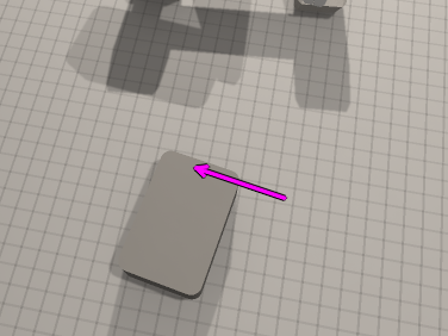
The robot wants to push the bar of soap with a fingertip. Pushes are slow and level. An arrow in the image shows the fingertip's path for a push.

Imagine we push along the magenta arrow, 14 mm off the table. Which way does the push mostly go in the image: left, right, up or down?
left

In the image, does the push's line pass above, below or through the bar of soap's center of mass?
Above it

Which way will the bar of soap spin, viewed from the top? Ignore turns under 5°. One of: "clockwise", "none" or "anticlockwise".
anticlockwise
